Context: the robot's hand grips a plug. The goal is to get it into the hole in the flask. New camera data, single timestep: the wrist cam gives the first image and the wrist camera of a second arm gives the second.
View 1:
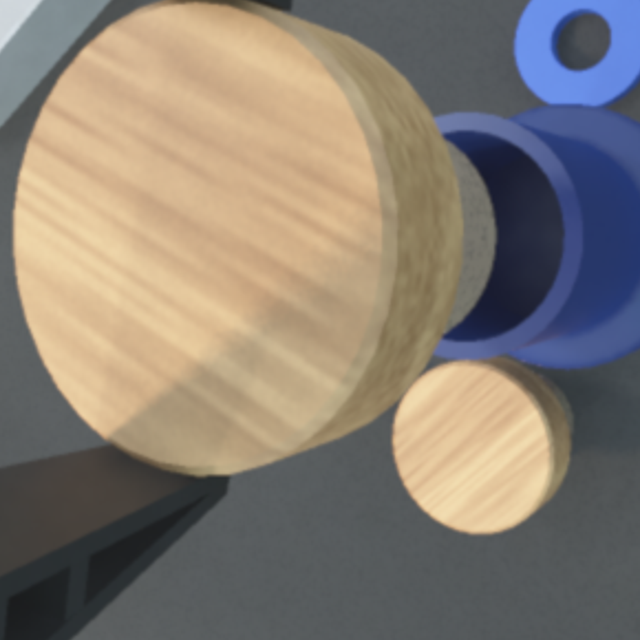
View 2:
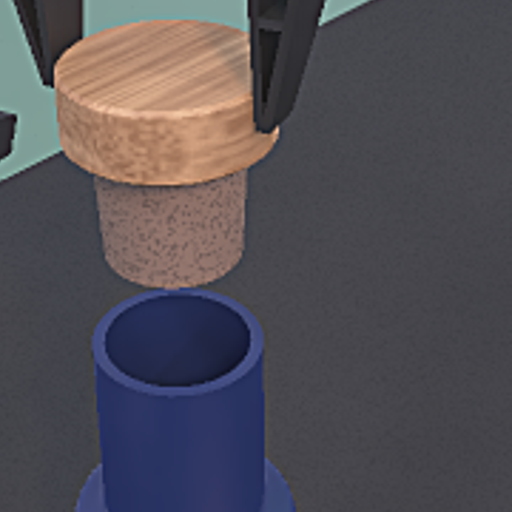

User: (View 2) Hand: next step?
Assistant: It's lined up and straight, so push it straight in.
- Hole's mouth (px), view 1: (460, 236)
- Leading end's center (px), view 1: (389, 236)
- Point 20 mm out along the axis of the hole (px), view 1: (405, 236)
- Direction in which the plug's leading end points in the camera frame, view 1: [0.48, -0.03, 0.88]
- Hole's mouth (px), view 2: (177, 338)
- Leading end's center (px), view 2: (173, 247)
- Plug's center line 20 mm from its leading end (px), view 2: (170, 167)
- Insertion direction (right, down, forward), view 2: [0.05, 0.91, 0.42]
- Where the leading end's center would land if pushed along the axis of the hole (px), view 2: (177, 338)
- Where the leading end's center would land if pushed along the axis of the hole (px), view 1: (460, 236)

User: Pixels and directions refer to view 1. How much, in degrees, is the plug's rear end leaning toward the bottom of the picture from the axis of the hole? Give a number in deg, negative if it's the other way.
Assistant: 0
